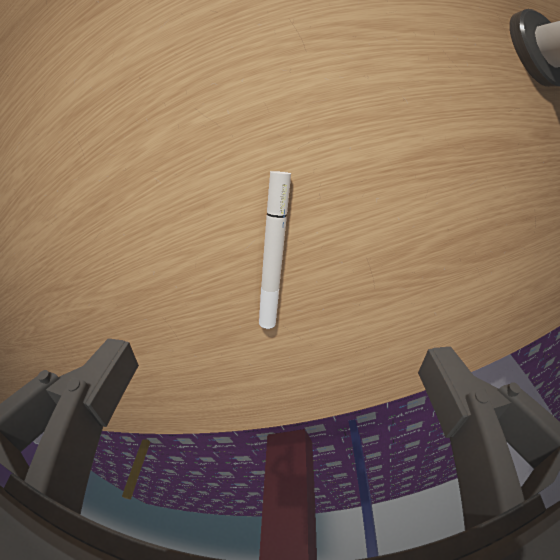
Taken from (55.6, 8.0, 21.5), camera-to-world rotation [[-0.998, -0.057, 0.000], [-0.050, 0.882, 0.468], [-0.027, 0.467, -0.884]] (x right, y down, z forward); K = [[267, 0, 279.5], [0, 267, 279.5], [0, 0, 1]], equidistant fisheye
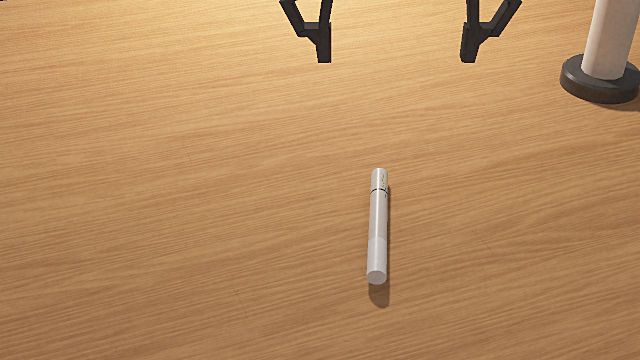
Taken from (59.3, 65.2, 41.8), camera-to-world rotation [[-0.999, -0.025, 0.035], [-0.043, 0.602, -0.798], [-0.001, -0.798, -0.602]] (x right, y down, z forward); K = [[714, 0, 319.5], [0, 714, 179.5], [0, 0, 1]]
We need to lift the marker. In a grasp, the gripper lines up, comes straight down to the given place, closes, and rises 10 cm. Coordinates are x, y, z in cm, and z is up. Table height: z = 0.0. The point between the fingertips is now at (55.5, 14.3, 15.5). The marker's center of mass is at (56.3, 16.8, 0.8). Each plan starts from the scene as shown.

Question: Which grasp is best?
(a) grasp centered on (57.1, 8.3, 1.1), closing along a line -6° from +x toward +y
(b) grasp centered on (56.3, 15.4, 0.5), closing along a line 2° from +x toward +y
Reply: (b)
